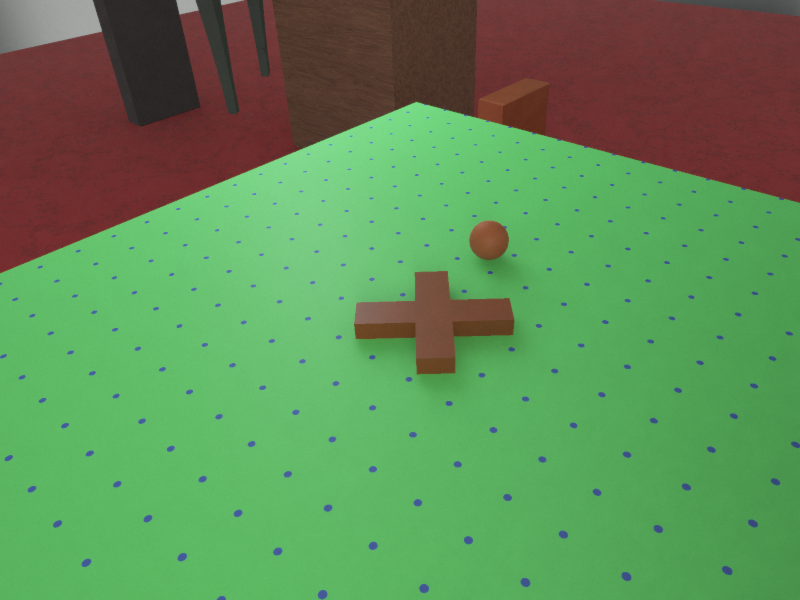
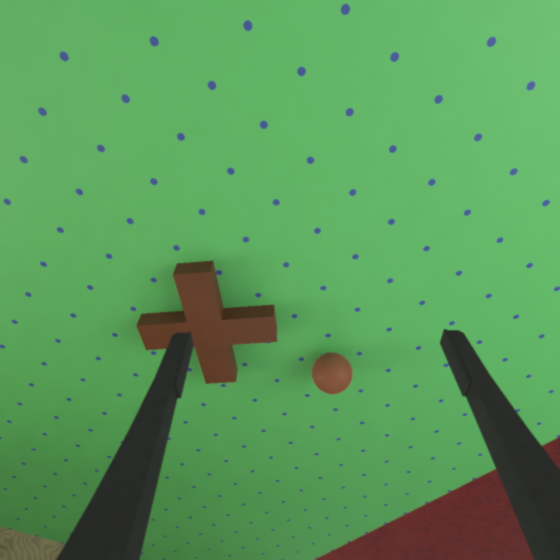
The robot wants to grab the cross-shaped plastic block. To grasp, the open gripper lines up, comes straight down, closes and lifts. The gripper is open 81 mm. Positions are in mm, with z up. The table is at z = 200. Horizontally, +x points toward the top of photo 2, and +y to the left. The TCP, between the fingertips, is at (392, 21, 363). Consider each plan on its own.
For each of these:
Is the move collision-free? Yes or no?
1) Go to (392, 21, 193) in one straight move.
No
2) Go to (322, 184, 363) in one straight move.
Yes
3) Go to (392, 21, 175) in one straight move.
No
